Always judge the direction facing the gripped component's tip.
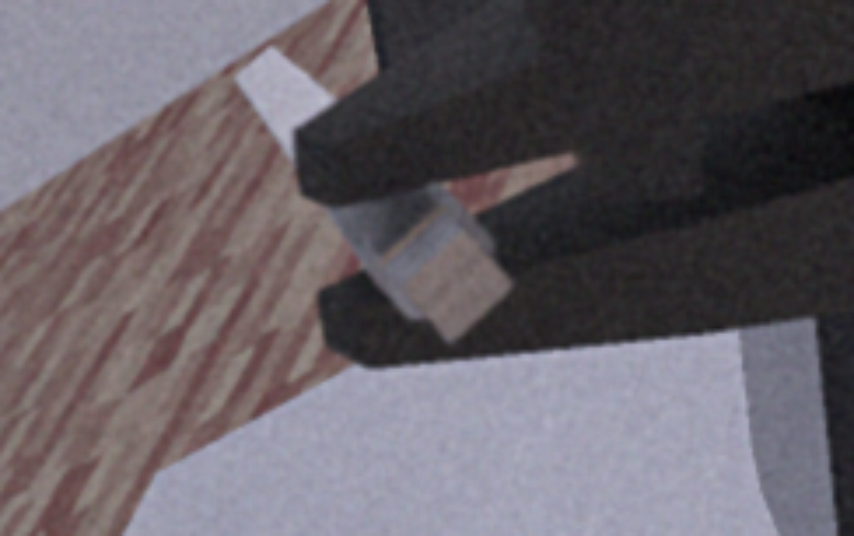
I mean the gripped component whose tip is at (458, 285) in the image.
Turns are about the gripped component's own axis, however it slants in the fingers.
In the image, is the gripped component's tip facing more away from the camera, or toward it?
toward
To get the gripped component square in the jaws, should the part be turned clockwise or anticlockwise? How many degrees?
31° clockwise
